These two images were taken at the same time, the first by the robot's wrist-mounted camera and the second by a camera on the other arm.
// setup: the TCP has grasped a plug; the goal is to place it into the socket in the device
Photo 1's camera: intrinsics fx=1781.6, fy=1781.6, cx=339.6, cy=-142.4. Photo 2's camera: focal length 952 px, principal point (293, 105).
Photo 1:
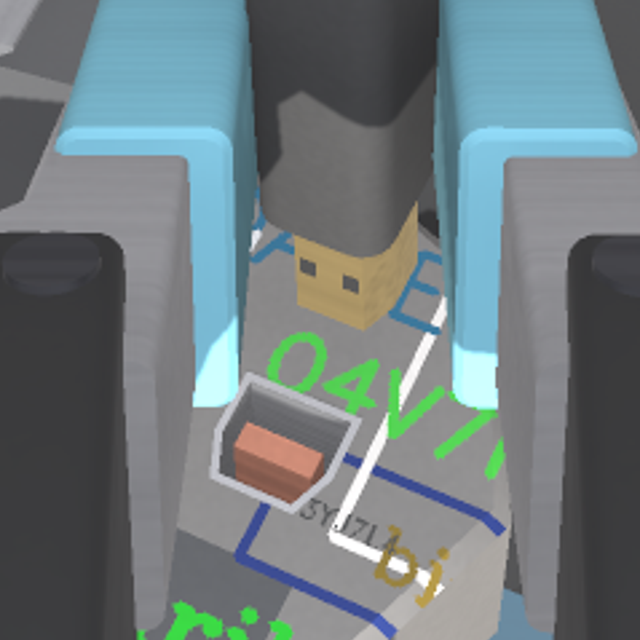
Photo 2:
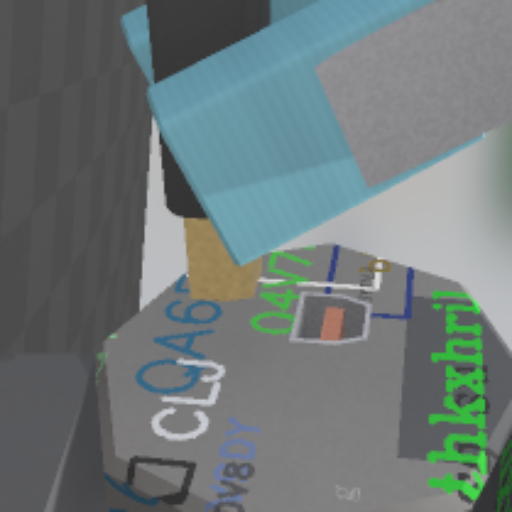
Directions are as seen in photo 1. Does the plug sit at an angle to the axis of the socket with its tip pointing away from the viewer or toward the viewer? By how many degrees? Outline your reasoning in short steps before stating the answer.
If it were straight, the plug would be seen about 34° from end-on
It's seen about 35° from end-on
Its rear end leans 35 - 34 = 1° away from the viewer, so its tip points toward the viewer
Answer: Toward, 1°
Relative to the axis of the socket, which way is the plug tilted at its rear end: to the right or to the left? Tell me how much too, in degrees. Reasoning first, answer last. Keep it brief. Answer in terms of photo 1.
Tip at (351, 283)
30 mm back along its center line: (344, 18)
If it were straight, that would be at (352, 21)
The difference has a component of 7.7 px to the left
At about 15.03 px/mm, that's 7.7 / 15.03 = 0.5 mm
Its rear end leans asin(0.5 / 30) = 1° that way, so its tip points to the right
Answer: Left, 1°
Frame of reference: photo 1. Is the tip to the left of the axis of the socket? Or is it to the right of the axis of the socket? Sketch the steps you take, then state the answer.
Tip at (351, 283), socket at (278, 444)
Gap along the axis ≈ 4.0 mm
Pushed straight in, it lands at (350, 312)
Its miss has a component of 75.1 px to the right
Scale that way ≈ 13.0 px/mm
Offset = 75.1 / 13.0 = 5.8 mm
Answer: Right
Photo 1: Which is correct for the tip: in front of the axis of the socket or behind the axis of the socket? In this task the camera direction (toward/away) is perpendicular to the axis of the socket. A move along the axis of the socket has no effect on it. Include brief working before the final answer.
Photo 1: tip at (351, 283), socket at (278, 444)
Photo 2: tip at (228, 282), socket at (332, 318)
Let g be the gap along the axis, d the offset away from photo 1's camera, and s the offset to the right in photo 1
s ≈ 5.8 mm
In photo 1 it looks 11.6 mm out along the axis: 0.49 g + 0.87 d - 0.04 s = 11.6
In photo 2 it looks 4.2 mm out along the axis: 0.8 g - 0.2 d + 0.57 s = 4.2
Solving: g = 4.0 mm, d = 11.4 mm
Answer: Behind
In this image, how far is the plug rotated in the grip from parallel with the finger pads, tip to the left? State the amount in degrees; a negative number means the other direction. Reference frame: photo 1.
-1
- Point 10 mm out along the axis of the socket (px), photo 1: (274, 371)
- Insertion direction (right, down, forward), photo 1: [0.00, 0.74, 0.67]
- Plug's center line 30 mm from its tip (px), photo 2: (213, 53)
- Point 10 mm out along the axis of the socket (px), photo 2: (332, 248)
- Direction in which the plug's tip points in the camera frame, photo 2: [0.02, 0.90, 0.43]
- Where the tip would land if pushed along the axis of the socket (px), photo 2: (230, 309)
